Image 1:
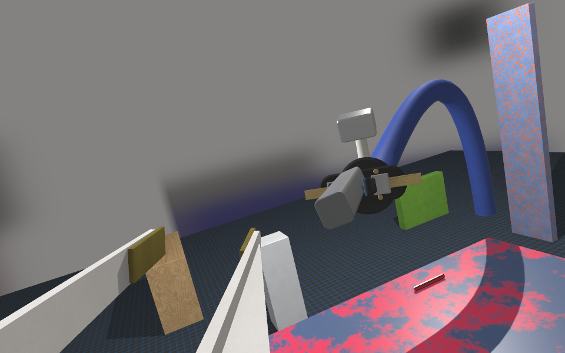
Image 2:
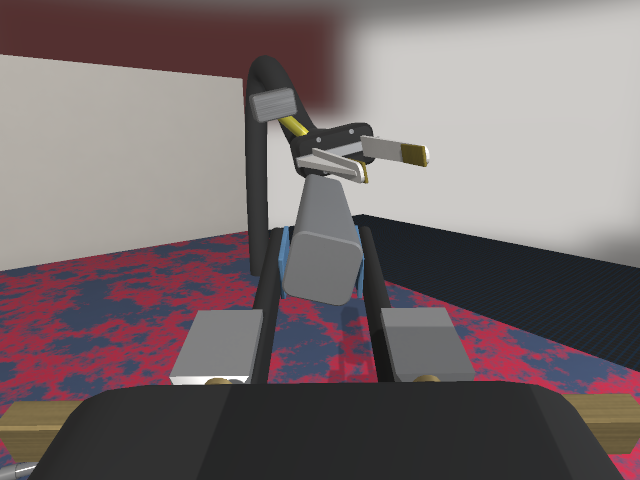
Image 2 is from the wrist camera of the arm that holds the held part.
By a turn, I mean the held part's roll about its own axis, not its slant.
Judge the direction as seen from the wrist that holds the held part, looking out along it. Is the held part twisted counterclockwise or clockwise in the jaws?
clockwise
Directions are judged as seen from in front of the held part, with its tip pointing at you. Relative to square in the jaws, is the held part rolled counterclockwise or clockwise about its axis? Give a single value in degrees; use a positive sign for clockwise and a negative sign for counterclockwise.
-14
